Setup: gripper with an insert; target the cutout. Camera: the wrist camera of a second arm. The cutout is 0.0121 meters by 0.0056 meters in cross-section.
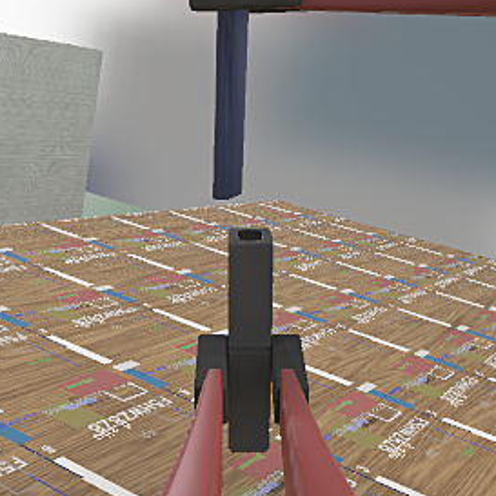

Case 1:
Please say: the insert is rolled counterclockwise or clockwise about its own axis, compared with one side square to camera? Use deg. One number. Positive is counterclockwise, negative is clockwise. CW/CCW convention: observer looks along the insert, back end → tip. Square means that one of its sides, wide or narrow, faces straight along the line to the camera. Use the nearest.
-25.5
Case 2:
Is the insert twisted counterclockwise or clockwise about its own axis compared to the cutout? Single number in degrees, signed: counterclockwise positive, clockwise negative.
-25.6
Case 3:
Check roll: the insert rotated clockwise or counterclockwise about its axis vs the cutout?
clockwise
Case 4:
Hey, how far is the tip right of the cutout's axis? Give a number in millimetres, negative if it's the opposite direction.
-5.5
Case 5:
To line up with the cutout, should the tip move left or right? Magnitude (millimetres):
right, 5.5 mm
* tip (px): [227, 195]
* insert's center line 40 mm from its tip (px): [233, 16]
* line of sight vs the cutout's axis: 77.5 degrees
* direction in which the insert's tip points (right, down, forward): [-0.02, 0.92, 0.38]
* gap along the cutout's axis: 9.1 mm
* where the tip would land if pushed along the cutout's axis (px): [227, 232]
